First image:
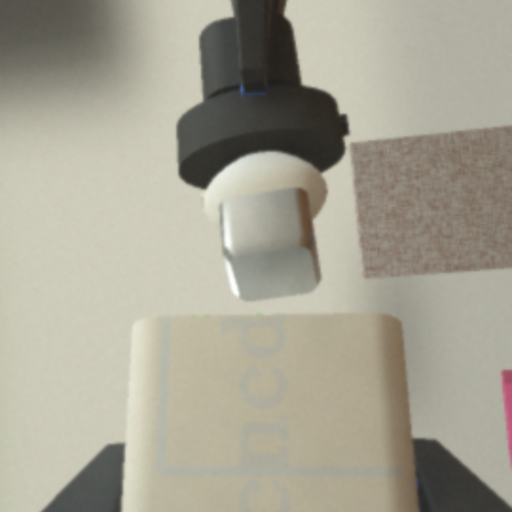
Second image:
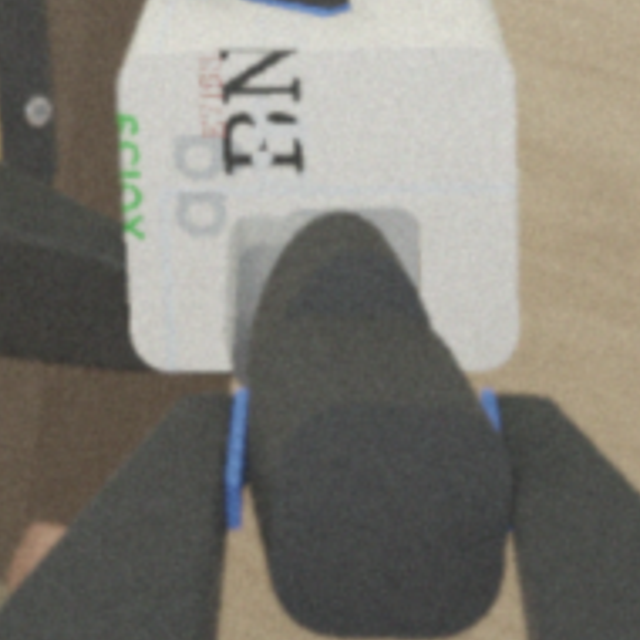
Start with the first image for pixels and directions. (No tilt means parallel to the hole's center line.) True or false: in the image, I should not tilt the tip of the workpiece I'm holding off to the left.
False

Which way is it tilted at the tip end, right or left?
right

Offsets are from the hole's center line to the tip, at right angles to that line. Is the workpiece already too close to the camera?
Yes

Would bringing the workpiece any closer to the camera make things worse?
Yes

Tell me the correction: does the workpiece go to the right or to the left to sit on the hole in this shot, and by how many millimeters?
To the right, 6.2 millimeters

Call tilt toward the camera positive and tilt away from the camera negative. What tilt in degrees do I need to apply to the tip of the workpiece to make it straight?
-9°
